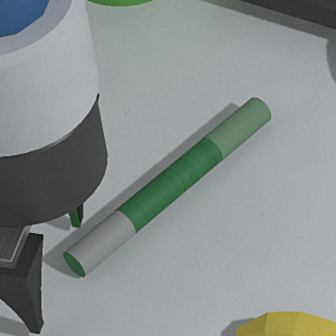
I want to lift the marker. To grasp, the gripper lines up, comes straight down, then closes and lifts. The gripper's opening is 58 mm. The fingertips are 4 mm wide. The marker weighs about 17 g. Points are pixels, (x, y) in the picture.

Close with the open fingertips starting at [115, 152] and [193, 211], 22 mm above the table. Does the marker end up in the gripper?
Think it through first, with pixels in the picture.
Way in: clear.
Between the pads: nothing. They close 6 mm short of it.
Answer: No.
